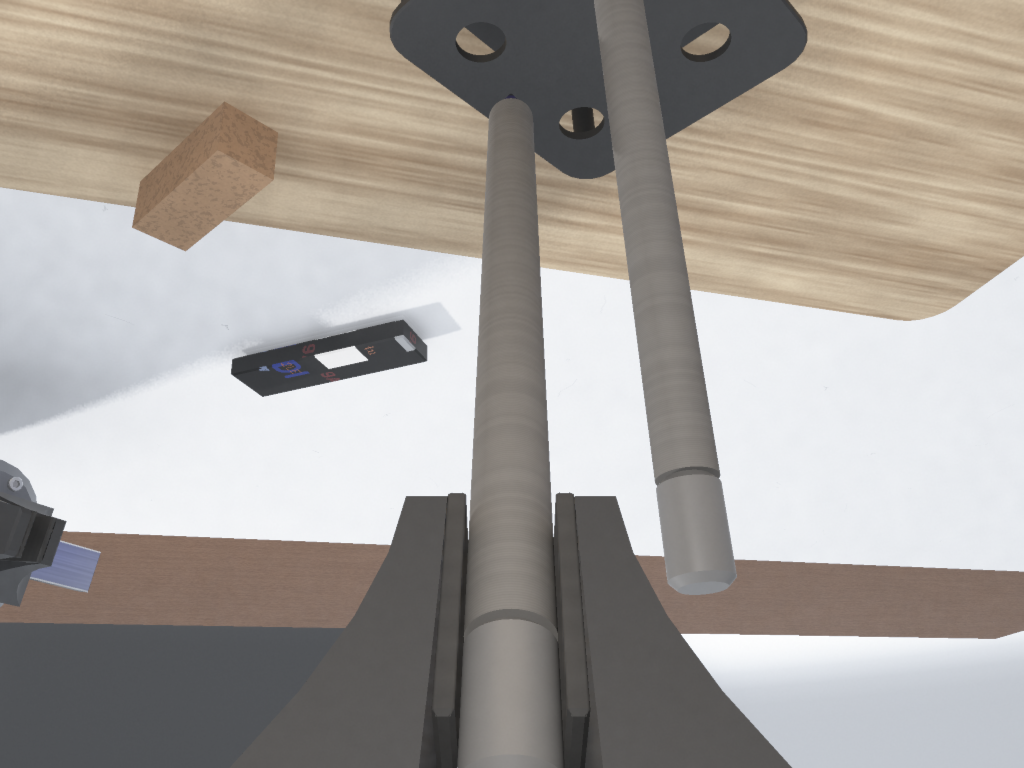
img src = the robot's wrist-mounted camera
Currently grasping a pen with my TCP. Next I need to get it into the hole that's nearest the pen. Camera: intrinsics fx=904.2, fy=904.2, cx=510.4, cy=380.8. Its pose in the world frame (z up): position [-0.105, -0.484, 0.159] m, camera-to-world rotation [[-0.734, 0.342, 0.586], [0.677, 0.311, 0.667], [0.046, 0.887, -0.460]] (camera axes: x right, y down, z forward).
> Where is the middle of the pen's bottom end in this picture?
[510, 95]
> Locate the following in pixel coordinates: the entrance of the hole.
[481, 42]
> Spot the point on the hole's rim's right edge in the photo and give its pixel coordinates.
[506, 41]
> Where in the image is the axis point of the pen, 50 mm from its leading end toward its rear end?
[510, 227]
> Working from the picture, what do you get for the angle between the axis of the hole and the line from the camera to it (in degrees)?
42°
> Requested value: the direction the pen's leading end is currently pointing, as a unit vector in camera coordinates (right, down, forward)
[0.00, -0.62, 0.78]
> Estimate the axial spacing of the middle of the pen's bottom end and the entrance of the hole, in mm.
11 mm
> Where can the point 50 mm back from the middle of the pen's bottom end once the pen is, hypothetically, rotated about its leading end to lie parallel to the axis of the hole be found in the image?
[525, 328]
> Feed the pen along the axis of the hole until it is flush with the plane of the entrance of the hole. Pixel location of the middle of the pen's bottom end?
[508, 51]
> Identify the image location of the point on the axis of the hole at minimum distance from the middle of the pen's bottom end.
[482, 87]
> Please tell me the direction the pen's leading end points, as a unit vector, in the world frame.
[0.25, 0.33, -0.91]
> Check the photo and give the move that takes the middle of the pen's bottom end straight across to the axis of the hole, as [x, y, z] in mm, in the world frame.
[2.2, -5.2, 0.0]
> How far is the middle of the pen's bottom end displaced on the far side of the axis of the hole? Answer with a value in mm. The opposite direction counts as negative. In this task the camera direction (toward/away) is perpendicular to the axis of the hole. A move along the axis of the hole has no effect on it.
2
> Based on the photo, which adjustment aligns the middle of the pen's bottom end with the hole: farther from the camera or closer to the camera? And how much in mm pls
Closer, 2 mm
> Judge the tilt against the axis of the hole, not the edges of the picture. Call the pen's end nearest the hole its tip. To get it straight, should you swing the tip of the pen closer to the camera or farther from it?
closer
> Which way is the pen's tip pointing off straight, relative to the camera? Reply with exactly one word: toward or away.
away
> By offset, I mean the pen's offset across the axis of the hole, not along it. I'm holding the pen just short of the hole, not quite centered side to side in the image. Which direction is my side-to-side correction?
Leftward.
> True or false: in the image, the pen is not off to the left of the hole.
True
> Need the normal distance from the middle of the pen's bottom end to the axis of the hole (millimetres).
6 mm
